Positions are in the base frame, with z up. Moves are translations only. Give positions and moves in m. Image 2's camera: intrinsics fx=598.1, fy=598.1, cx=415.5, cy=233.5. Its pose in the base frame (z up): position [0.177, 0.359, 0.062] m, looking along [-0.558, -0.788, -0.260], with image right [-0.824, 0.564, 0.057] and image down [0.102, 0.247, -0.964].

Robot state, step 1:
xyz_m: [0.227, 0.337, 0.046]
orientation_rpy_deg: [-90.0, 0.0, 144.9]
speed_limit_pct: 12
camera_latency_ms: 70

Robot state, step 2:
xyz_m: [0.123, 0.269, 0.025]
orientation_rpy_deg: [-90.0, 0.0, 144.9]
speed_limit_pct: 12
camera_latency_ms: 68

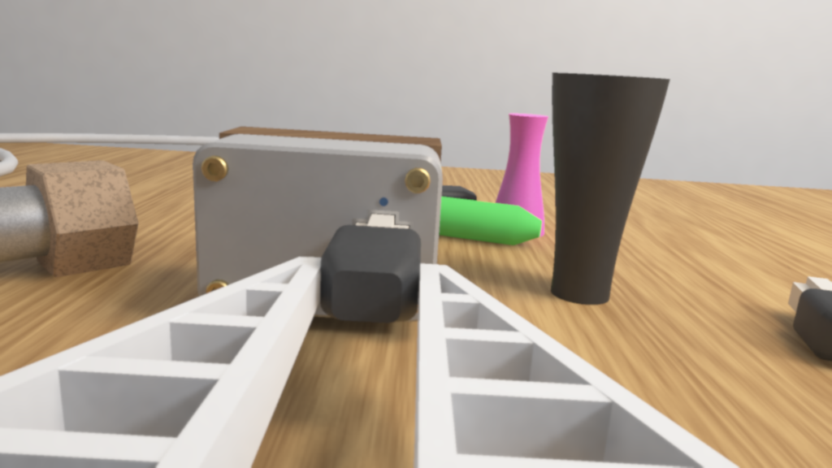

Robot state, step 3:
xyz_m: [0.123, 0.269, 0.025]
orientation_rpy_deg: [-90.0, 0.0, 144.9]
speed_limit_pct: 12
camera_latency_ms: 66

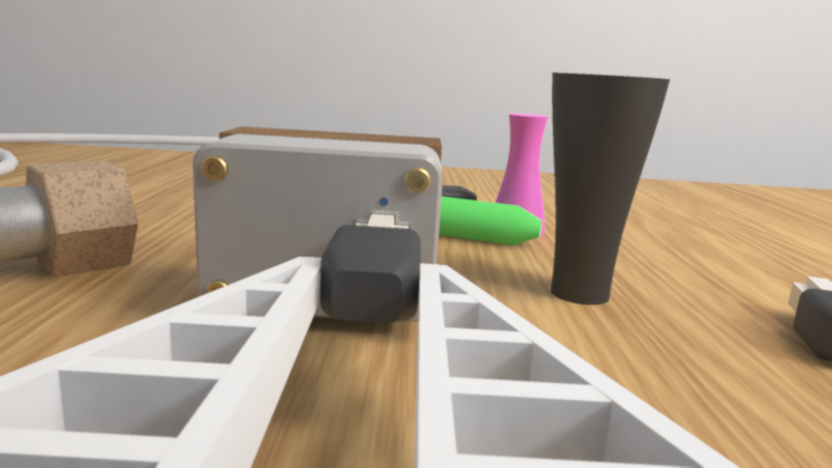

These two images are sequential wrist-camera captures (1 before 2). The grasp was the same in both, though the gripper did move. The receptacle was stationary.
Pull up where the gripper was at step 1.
[0.227, 0.337, 0.046]
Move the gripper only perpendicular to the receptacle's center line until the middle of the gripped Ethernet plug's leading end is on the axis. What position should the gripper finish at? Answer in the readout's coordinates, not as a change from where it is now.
[0.123, 0.269, 0.025]
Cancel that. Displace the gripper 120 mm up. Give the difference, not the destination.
[0.000, 0.000, 0.120]
